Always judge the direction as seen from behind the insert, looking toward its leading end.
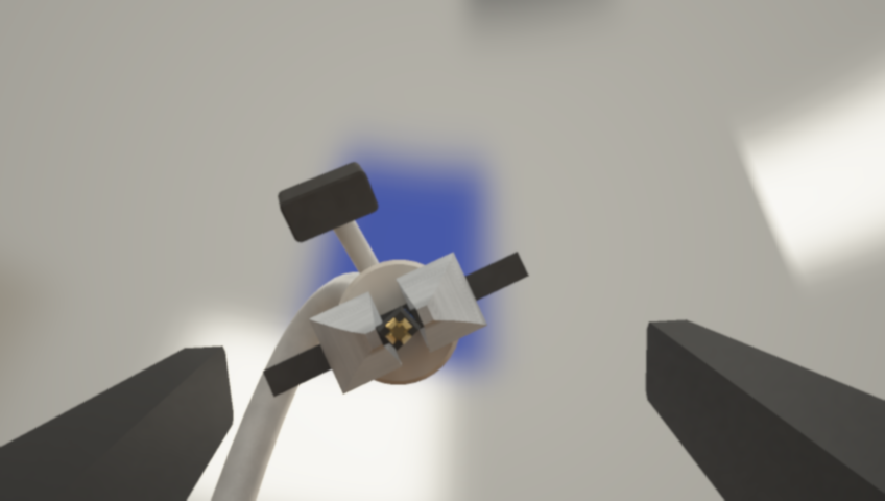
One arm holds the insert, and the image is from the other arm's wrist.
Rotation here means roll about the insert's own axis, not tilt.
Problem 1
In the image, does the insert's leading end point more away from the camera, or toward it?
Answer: toward
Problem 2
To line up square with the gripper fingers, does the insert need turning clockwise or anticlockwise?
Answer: anticlockwise
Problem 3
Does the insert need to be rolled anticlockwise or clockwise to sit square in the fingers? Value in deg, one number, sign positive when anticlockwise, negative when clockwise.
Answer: +19
